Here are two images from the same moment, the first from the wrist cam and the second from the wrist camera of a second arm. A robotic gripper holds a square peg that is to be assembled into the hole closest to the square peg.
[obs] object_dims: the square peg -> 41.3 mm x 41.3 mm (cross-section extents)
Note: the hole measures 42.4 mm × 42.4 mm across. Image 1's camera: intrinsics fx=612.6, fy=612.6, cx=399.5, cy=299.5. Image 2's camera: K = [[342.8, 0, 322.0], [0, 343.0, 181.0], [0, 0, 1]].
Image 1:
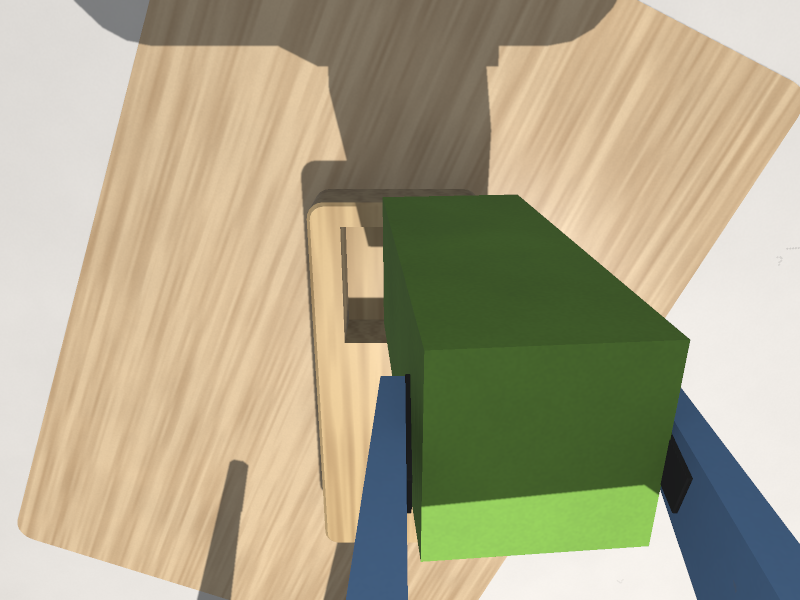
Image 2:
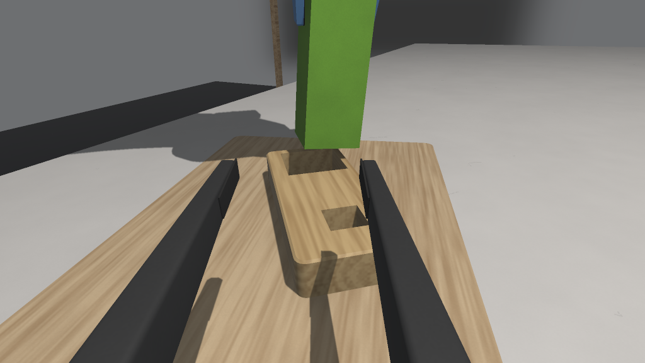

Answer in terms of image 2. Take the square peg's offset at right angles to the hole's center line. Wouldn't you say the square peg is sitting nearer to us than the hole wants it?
No
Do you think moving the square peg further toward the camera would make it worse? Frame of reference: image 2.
No
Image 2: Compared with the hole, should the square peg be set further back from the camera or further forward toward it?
Further forward
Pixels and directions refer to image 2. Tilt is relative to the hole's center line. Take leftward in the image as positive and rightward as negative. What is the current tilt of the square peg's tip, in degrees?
5°
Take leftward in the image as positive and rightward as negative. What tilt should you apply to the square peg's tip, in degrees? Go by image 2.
-5°
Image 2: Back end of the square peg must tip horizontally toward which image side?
Left
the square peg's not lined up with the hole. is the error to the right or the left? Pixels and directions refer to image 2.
to the right
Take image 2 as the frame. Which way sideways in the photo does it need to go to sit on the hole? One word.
left
